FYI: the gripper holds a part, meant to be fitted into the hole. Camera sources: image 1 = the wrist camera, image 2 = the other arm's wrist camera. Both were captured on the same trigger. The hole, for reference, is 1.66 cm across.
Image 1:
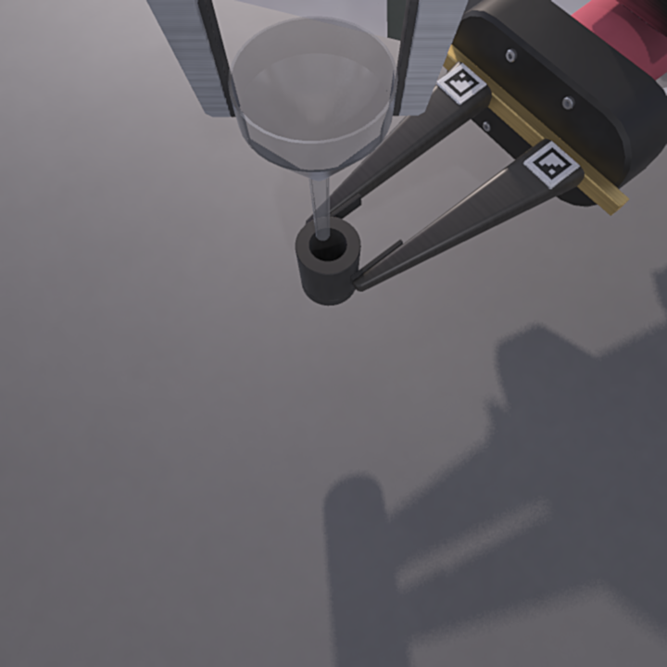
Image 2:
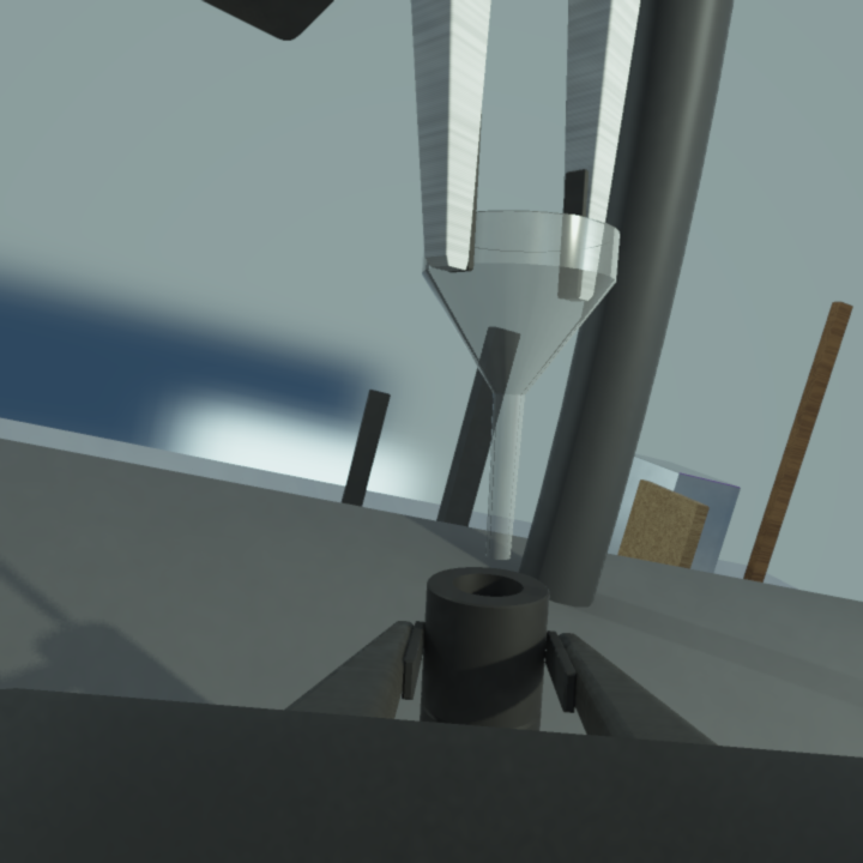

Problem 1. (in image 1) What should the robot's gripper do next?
It's lined up and straight, so slide it straight in.
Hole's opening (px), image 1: (327, 244)
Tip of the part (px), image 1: (322, 234)
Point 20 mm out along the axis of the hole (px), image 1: (326, 217)
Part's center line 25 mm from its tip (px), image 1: (320, 196)
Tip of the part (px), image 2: (497, 556)
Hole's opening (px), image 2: (487, 584)
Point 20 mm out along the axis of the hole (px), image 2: (493, 500)
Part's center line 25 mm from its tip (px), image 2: (505, 450)
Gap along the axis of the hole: 7 mm
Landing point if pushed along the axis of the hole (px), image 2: (496, 583)
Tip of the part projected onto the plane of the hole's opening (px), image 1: (323, 242)
